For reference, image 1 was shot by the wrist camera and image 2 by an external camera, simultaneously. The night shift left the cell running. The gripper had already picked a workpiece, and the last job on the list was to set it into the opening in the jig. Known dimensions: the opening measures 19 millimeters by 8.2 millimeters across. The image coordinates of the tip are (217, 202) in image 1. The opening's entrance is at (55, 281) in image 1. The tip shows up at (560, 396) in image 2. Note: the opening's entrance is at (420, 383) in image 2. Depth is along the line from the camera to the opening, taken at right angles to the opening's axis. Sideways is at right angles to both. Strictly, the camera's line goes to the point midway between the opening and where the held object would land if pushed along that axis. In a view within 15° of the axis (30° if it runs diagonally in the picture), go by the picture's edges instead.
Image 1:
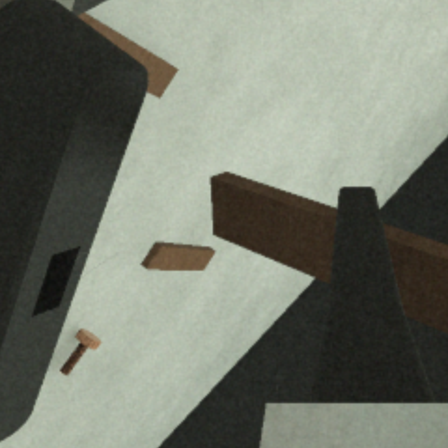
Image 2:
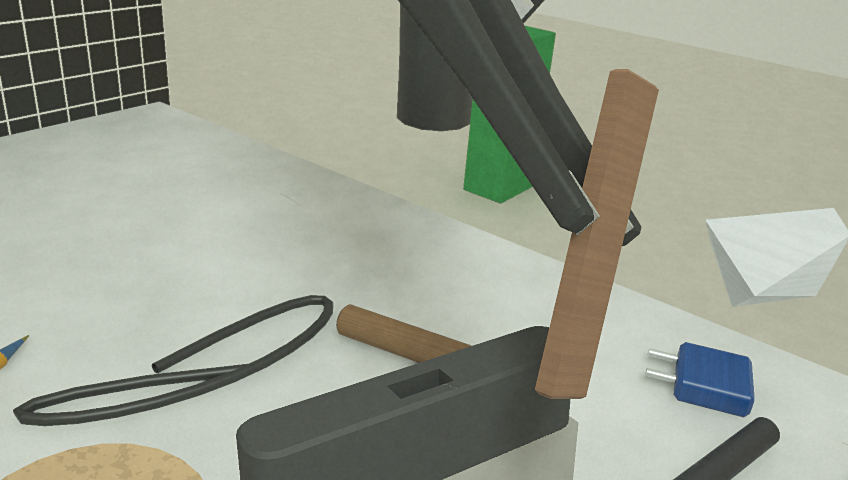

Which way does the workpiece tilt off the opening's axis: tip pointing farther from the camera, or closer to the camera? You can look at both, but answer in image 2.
closer
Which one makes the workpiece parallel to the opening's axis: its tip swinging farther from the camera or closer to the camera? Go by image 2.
farther
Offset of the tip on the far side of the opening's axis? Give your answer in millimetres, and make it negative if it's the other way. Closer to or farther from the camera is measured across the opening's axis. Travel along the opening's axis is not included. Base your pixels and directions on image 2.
-17.5
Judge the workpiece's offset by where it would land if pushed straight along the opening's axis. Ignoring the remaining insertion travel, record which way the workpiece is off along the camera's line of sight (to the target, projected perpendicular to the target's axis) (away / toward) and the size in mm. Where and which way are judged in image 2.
Toward, 17.5 mm
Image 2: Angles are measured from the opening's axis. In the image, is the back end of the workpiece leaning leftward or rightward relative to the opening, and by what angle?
Rightward, 10.6°
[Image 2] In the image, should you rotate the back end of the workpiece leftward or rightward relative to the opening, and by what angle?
Leftward, 10.6°
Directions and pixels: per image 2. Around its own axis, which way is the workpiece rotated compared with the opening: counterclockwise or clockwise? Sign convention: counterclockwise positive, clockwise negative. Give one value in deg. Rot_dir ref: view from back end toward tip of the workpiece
+9.4
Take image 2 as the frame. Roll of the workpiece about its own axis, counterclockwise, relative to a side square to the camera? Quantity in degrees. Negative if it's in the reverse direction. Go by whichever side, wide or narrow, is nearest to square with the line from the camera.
-32.8
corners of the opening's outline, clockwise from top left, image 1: (52, 255), (80, 246), (59, 306), (31, 317)
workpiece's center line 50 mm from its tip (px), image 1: (362, 256)
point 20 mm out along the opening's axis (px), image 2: (421, 324)
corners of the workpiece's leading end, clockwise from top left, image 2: (538, 394), (569, 394), (580, 399), (550, 398)
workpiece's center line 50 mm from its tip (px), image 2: (602, 217)
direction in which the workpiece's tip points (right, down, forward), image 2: [-0.23, 0.97, 0.02]
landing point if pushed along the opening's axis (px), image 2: (557, 425)
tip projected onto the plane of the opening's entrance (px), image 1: (193, 182)
